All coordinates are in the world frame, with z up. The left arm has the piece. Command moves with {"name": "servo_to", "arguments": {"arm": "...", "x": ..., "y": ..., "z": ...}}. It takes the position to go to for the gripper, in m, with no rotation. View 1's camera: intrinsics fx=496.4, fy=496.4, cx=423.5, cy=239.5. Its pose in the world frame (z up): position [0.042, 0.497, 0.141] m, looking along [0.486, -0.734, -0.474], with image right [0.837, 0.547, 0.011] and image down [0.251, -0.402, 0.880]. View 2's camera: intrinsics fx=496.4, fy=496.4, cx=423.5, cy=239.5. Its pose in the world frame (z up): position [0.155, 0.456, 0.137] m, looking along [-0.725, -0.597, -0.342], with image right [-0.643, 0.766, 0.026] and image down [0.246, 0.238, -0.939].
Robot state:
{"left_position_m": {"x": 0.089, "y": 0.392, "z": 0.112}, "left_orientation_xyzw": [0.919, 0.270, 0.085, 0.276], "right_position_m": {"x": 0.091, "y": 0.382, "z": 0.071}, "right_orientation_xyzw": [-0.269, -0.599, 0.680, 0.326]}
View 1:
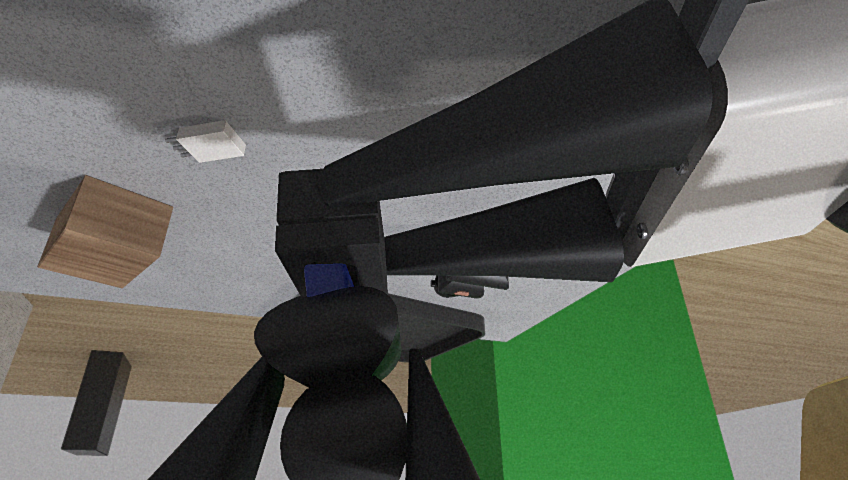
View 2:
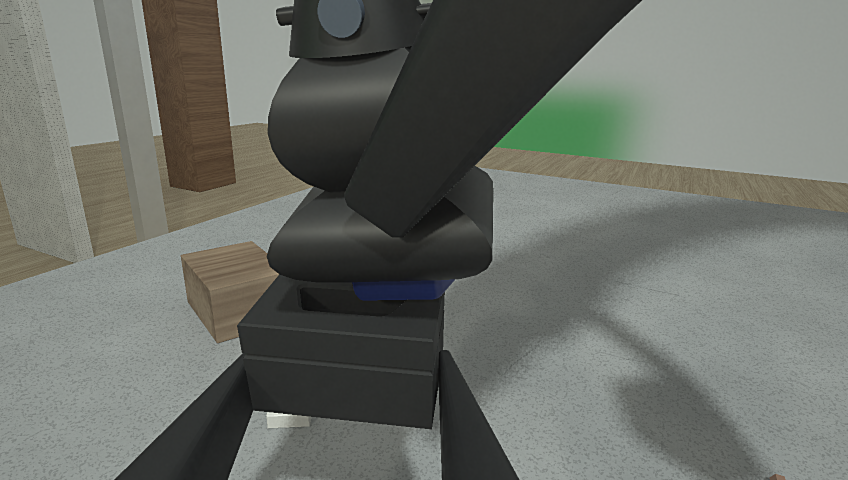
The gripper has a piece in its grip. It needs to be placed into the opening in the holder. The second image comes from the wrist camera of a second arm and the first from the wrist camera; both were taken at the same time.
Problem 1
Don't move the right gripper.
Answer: {"name": "servo_to", "arguments": {"arm": "right", "x": 0.091, "y": 0.382, "z": 0.071}}
